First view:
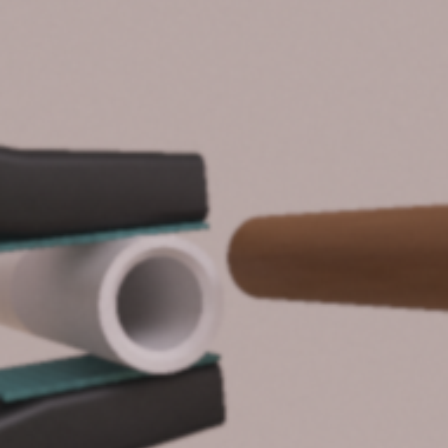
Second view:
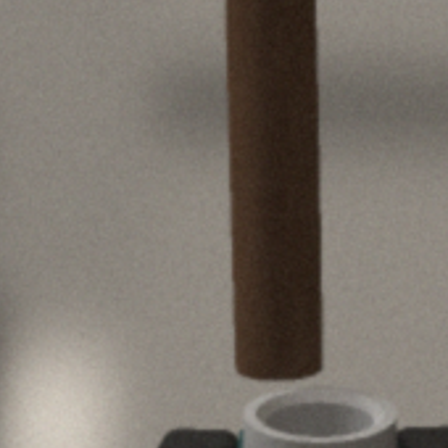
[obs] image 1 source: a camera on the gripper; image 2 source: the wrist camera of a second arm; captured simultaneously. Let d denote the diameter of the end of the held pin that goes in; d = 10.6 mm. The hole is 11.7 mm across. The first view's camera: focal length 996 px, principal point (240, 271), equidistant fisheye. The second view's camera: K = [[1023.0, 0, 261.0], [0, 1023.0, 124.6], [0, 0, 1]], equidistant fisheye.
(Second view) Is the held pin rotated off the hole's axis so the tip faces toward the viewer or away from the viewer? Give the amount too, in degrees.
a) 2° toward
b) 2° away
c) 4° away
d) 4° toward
a
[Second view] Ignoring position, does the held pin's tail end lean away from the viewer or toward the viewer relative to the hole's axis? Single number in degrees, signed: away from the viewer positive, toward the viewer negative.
+2
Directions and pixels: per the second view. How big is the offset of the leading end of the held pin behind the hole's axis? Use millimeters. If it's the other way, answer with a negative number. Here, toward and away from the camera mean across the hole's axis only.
+13.8
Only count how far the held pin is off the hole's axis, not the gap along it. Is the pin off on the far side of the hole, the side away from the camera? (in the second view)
Yes
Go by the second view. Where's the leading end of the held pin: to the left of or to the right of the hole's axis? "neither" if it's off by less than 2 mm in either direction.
left
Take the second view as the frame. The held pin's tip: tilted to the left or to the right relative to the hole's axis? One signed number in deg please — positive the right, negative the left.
+1
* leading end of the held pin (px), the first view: (263, 257)
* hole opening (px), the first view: (163, 304)
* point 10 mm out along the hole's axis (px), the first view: (200, 309)
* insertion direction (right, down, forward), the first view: [-0.48, -0.03, 0.88]
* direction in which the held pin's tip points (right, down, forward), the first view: [-0.50, -0.01, 0.86]
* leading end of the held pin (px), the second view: (279, 368)
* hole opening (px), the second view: (320, 412)
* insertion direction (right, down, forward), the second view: [0.01, 1.00, 0.09]
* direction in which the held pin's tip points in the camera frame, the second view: [0.02, 1.00, 0.06]
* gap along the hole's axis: 0.3 mm
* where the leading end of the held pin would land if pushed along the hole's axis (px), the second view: (279, 370)
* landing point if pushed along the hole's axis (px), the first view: (261, 257)
